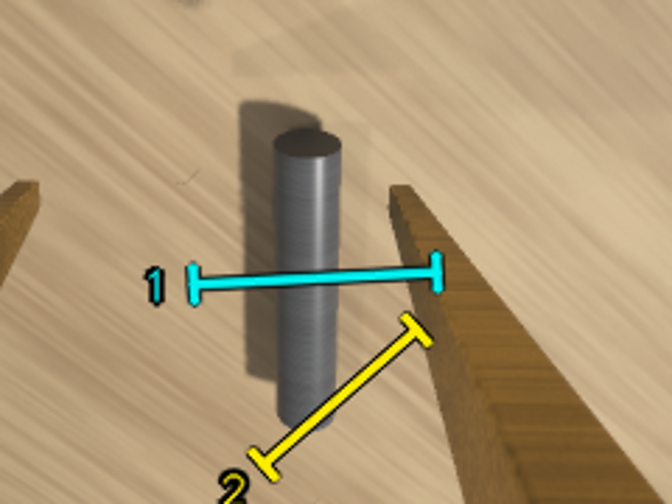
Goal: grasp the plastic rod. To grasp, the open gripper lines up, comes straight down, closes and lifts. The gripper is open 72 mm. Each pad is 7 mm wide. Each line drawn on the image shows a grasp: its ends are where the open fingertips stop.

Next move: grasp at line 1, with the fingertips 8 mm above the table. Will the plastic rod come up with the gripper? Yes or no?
Yes
